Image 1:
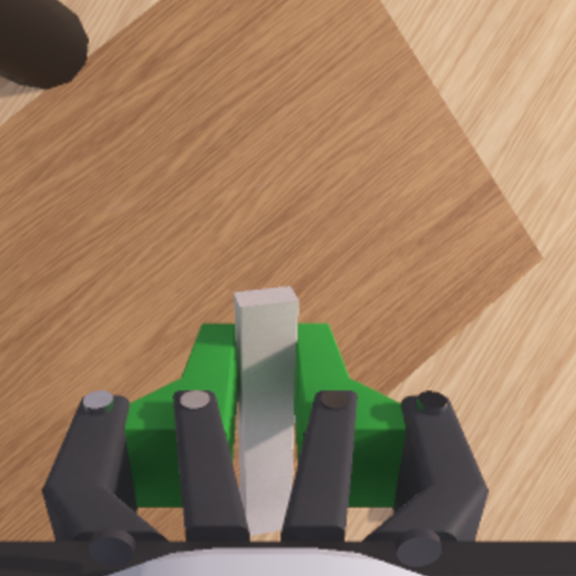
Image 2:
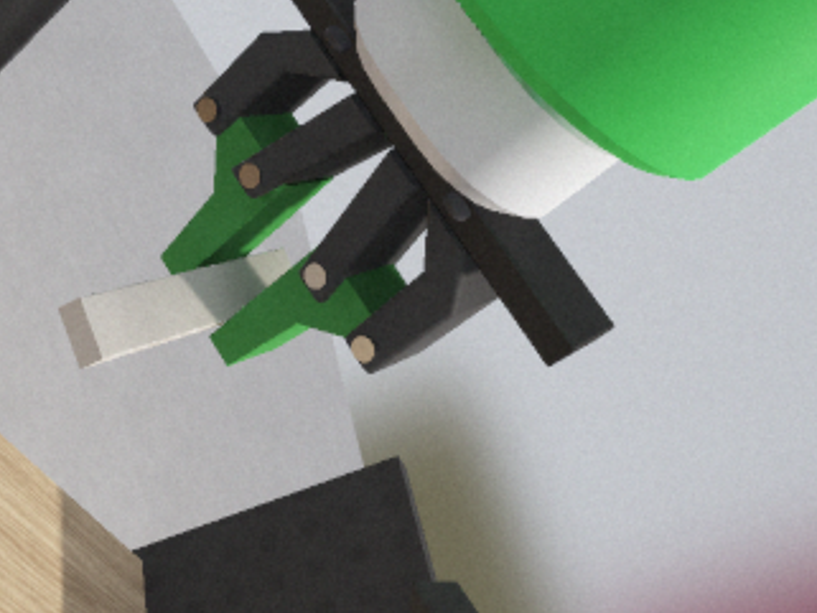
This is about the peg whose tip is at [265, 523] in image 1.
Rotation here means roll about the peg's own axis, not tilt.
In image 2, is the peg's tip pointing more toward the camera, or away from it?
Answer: toward
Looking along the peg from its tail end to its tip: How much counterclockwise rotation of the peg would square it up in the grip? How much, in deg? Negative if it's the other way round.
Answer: -14
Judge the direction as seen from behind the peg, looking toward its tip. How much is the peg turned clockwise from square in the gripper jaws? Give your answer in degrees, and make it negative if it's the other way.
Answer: -14
